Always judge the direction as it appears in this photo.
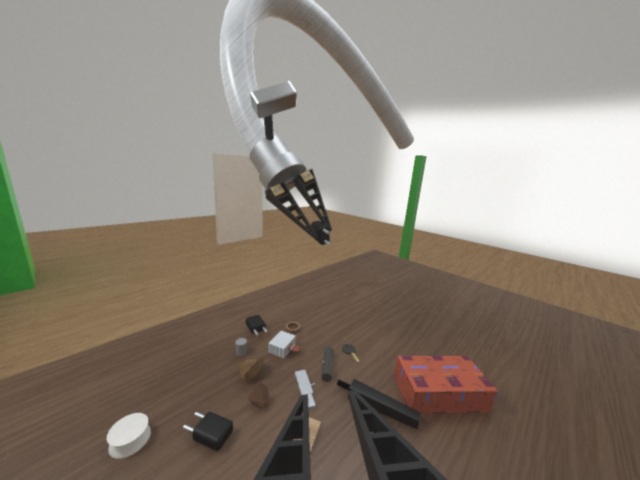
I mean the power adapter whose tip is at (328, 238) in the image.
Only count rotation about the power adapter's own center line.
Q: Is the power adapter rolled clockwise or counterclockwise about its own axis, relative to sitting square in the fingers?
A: clockwise
